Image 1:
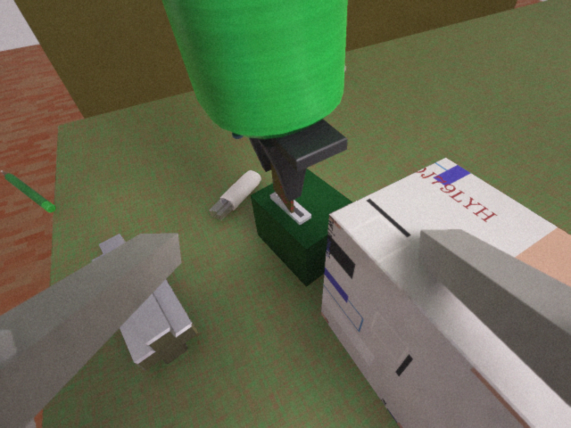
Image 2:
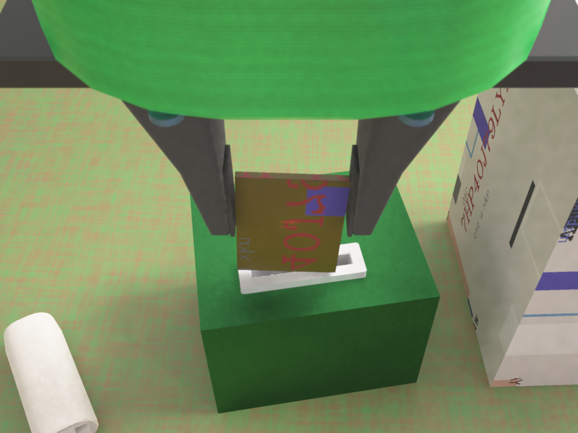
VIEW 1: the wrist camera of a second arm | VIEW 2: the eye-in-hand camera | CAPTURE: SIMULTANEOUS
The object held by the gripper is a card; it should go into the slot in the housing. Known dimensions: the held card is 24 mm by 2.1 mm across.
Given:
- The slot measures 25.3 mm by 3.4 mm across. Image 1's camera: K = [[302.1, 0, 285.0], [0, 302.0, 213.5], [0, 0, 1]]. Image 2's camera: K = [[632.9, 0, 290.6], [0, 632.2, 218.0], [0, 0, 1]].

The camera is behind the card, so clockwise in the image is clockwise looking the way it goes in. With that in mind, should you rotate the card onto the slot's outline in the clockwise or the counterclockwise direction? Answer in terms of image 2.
Rotate it in the counterclockwise direction.
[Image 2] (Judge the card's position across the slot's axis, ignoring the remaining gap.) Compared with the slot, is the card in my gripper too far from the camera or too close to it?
It's too close to the camera.
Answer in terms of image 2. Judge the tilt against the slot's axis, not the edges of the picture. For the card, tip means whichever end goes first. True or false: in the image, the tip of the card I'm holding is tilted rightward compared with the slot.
False
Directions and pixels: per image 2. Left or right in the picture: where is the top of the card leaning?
Right
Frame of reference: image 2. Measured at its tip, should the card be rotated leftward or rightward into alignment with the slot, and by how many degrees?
Rightward, 3°
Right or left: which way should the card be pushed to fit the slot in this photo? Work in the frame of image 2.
It should be pushed to the right.
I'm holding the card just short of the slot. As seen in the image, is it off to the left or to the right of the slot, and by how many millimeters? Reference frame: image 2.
To the left, 4 mm
